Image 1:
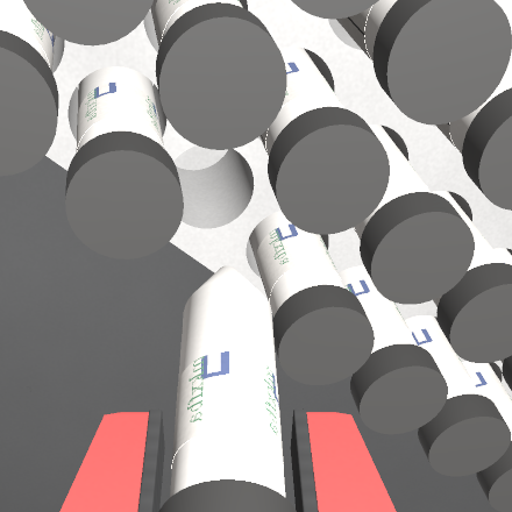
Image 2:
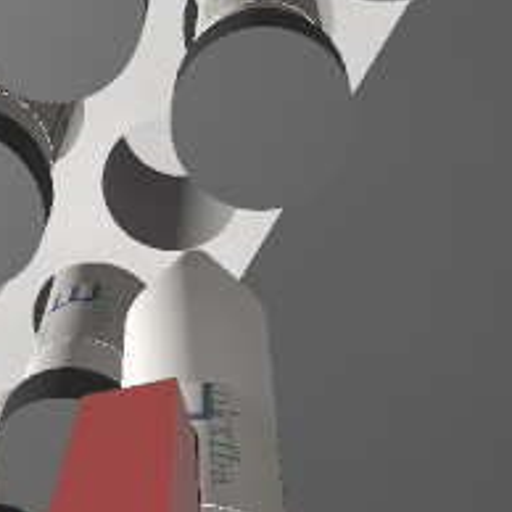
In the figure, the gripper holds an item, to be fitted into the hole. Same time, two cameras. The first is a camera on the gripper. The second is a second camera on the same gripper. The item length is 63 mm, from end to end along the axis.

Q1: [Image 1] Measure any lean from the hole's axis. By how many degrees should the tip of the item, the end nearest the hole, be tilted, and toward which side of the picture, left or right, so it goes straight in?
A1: 8° to the left
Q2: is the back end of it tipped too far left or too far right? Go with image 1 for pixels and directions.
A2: left
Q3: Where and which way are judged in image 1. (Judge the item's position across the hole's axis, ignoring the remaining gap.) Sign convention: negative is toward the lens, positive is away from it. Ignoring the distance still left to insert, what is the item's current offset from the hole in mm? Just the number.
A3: 3.9
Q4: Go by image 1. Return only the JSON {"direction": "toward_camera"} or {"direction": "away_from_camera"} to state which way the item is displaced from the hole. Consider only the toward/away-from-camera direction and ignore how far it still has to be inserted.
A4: {"direction": "away_from_camera"}
